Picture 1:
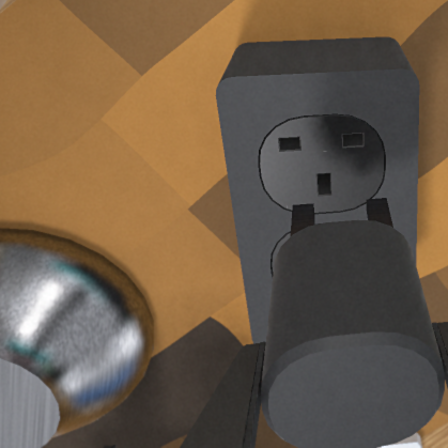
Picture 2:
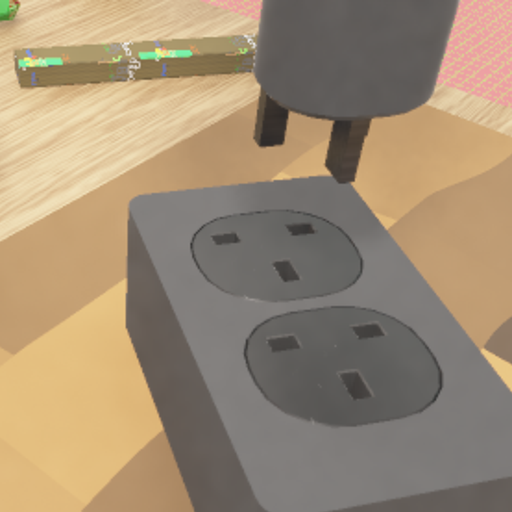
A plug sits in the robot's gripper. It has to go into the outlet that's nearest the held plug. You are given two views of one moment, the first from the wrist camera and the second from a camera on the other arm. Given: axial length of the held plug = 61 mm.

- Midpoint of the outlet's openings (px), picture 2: (276, 253)
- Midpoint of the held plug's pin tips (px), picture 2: (325, 158)
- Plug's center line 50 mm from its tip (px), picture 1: (352, 360)
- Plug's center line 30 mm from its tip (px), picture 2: (353, 27)
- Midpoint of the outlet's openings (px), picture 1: (323, 166)
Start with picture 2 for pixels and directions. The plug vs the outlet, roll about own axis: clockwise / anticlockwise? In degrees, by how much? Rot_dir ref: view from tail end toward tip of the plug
Anticlockwise, 0.4°
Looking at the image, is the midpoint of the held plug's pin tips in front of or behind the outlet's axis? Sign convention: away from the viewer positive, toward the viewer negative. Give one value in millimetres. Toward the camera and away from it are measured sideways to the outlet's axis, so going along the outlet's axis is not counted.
-4.1
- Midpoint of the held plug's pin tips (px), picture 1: (341, 232)
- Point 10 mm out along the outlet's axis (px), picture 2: (282, 220)
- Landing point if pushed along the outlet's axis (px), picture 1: (337, 182)
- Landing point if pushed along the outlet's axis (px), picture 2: (303, 266)
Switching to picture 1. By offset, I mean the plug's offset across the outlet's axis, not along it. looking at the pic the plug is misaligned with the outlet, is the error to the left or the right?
to the right
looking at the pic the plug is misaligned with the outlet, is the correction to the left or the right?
to the left
